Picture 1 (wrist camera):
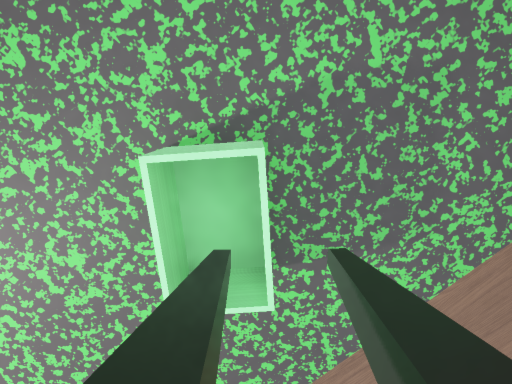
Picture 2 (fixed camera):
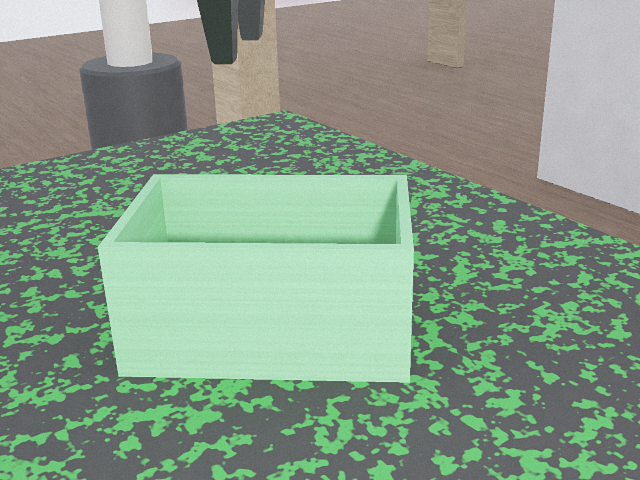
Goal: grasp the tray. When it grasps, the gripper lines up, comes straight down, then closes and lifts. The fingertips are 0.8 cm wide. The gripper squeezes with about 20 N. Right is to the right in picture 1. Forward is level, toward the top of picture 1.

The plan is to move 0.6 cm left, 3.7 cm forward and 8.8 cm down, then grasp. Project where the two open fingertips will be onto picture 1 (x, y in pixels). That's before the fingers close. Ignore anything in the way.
(231, 145) and (290, 144)

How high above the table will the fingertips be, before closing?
1.5 cm

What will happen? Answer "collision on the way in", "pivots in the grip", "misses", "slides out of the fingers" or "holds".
collision on the way in
